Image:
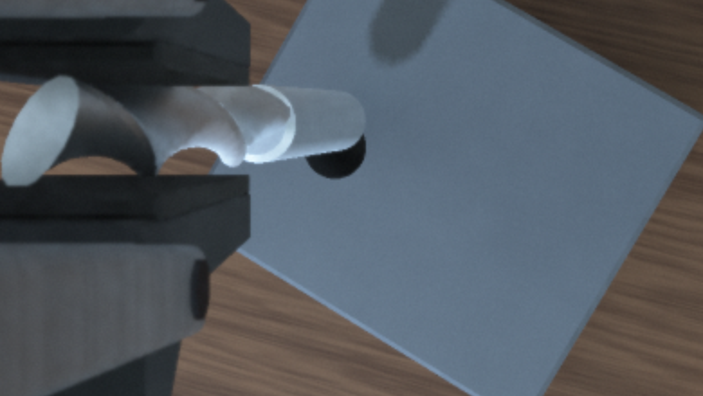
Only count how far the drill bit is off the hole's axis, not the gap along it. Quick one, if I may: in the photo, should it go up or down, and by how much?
Down, 5 mm
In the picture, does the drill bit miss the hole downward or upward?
It misses upward in the picture.
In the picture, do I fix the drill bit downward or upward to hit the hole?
Fix it downward in the picture.
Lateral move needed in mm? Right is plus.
-2 mm
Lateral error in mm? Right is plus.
2 mm
